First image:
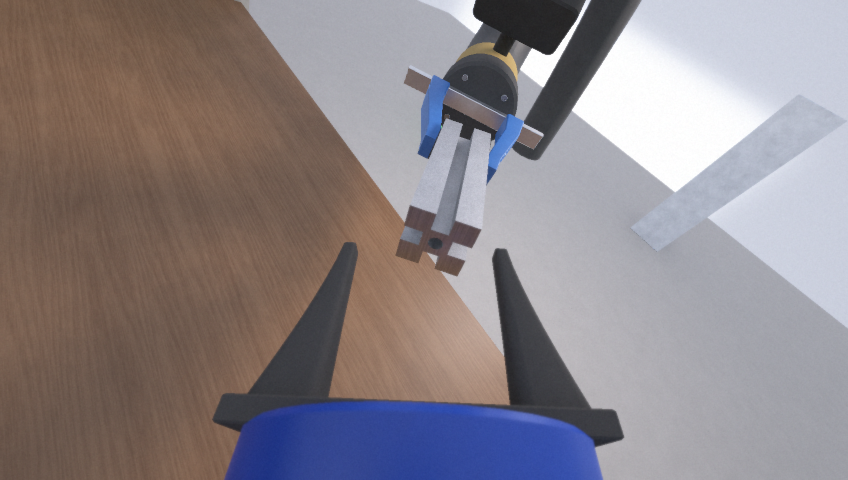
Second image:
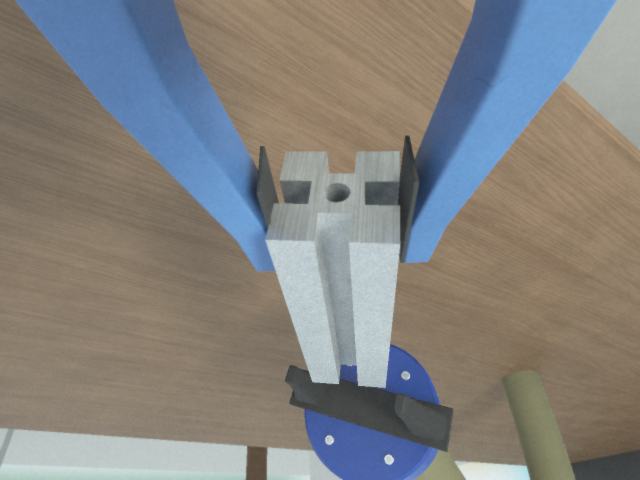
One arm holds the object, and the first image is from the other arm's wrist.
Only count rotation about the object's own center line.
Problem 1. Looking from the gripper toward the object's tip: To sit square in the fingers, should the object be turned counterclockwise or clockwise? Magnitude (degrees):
counterclockwise, 7°
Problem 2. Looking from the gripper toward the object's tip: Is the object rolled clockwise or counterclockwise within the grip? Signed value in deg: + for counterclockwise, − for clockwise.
-7
